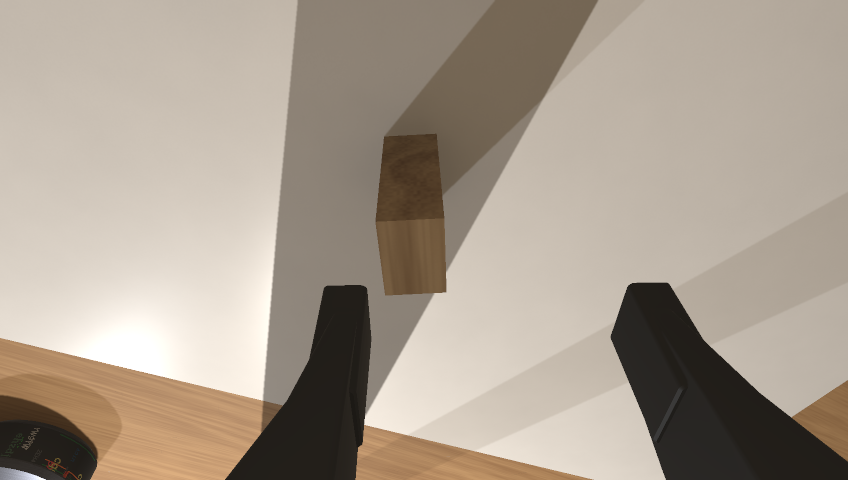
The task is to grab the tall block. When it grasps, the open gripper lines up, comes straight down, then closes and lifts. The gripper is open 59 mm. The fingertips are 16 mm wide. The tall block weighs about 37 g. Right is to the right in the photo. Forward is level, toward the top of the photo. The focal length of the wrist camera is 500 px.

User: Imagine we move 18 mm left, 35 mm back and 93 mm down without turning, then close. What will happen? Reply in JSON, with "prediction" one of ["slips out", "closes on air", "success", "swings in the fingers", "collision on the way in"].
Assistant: {"prediction": "success"}

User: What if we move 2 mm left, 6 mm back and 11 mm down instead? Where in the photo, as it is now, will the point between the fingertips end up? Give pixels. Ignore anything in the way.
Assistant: (480, 297)

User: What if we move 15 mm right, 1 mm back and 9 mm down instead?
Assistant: (547, 291)

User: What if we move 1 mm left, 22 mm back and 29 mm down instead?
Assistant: (471, 294)

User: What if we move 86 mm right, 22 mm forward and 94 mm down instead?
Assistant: (699, 81)

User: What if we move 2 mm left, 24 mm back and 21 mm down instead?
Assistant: (471, 318)

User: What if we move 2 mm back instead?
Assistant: (493, 317)

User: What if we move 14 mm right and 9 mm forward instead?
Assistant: (560, 283)

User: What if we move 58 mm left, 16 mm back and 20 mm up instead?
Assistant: (238, 429)
